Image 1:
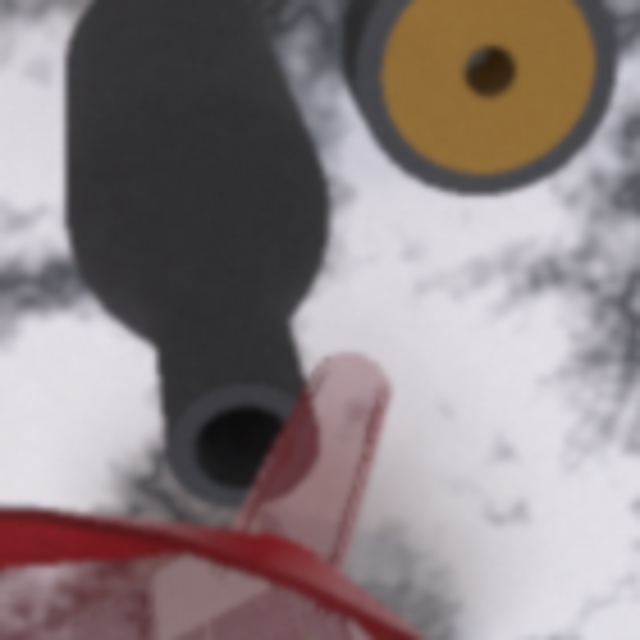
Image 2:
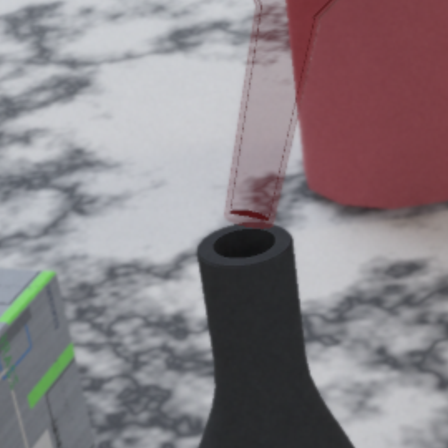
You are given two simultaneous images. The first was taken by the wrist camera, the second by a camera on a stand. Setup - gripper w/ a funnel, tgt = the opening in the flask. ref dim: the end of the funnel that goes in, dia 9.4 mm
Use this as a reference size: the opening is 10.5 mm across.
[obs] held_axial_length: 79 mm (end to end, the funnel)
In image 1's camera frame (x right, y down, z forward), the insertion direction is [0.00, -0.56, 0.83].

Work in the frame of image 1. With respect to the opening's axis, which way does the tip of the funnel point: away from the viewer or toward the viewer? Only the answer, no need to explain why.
away
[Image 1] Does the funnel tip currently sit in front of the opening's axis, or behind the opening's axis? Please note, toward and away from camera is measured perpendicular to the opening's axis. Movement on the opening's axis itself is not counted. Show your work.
Image 1: tip at [350, 388], opening at [243, 447]
Image 2: tip at [248, 220], opening at [244, 243]
Let g be the gap along the axis, d the offset away from image 1's camera, and s the offset to the right in image 1
s ≈ 11.5 mm
In image 1 it looks -3.5 mm out along the axis: 0.56 g + 0.82 d - 0.06 s = -3.5
In image 2 it looks 3.3 mm out along the axis: 0.89 g + 0.3 d - 0.34 s = 3.3
Solving: g = 12.0 mm, d = -11.6 mm
=> in front
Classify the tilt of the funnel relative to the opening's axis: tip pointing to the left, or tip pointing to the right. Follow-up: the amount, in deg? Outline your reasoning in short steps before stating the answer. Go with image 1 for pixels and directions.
Tip at [350, 388]
30 mm back along its center line: [275, 580]
If it were straight, that would be at [415, 599]
The difference has a component of 132.6 px to the left
At about 13.42 px/mm, that's 132.6 / 13.42 = 9.9 mm
Its rear end leans asin(9.9 / 30) = 19° that way, so its tip points to the right
=> right, 19°
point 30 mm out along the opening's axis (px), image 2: [221, 69]
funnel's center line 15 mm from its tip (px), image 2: [267, 122]
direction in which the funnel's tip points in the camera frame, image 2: [-0.17, 0.92, 0.37]
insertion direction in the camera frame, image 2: [0.14, 0.84, 0.53]
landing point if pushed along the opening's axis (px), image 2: [257, 289]
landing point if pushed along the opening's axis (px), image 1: [330, 325]
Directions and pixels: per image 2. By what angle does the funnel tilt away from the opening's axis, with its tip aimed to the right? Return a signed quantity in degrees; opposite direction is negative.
-18
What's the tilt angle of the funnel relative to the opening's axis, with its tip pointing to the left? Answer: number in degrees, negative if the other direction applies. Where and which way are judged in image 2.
18
